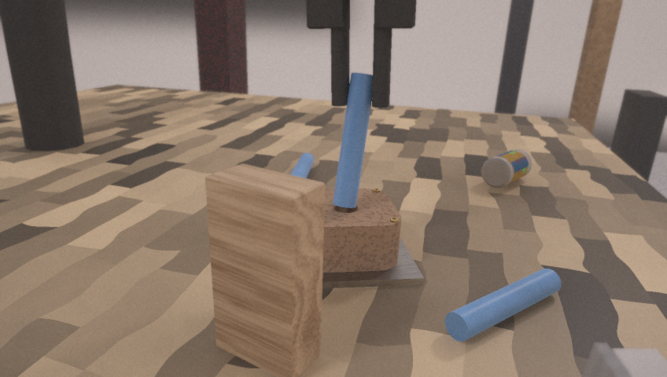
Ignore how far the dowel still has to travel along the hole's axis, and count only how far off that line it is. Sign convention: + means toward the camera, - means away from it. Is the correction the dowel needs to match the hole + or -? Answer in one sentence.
The correction is -.
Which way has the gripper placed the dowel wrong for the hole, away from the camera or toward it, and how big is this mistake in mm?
Toward the camera, 3.6 mm.
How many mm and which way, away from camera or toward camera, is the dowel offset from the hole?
3.6 mm toward the camera.
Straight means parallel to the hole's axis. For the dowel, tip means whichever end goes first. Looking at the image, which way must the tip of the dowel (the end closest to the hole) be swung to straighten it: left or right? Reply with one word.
right
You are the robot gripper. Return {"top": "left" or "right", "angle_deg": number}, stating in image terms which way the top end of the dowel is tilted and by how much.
{"top": "right", "angle_deg": 6}
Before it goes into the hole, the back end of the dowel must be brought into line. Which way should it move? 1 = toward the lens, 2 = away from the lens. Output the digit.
1
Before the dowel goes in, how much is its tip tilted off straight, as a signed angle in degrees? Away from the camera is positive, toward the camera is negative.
-11°
